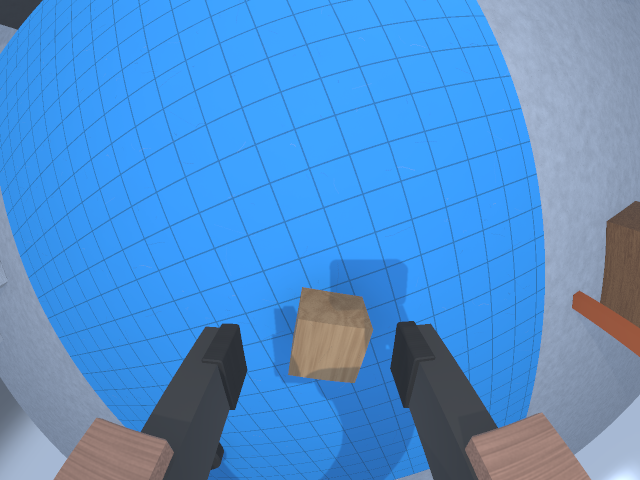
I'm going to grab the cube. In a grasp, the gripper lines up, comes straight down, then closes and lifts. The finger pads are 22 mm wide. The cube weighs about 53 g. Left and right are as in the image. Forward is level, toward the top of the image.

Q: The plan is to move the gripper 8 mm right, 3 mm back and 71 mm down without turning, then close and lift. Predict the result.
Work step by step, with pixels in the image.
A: Open fingertips: (283, 285) and (378, 284)
Their height above the table: 18 mm
Way in: clear.
The fingers overlap it by 26 mm from their tips.
They meet a corner or a slope.
That's too steep for friction to hold.
Answer: It slips out as the fingers close.
